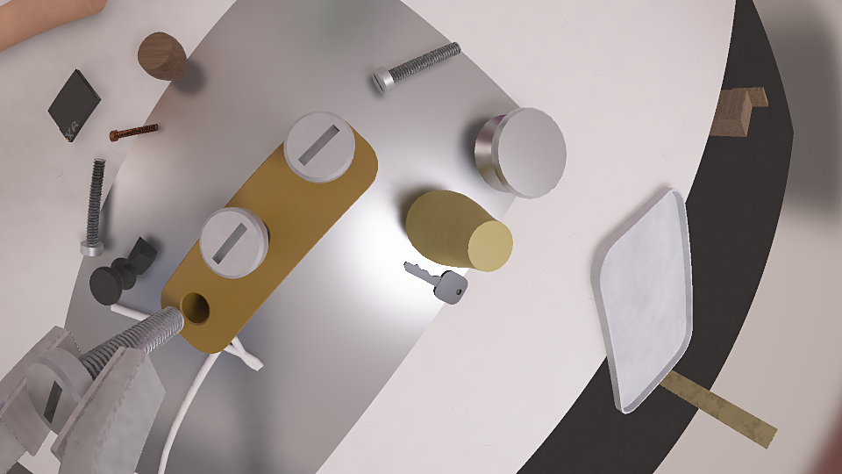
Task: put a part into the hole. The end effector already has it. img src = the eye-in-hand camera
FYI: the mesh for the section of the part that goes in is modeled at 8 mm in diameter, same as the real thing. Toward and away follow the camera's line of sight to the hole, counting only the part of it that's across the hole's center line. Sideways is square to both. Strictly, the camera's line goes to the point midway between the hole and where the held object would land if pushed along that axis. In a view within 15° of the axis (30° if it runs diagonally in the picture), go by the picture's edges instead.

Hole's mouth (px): [194, 308]
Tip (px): [173, 319]
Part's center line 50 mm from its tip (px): [60, 397]
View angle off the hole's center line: 30°
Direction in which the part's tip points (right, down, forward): [-0.23, -0.06, 0.97]
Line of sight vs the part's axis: 32°
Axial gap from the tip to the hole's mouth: 2.7 mm
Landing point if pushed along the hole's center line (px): [177, 316]
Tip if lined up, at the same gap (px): [191, 311]
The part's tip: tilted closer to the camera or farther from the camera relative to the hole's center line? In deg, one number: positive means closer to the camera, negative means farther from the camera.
-1
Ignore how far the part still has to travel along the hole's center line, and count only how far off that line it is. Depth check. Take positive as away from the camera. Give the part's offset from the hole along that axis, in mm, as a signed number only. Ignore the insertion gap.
+6.8
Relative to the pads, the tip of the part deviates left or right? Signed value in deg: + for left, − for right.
6
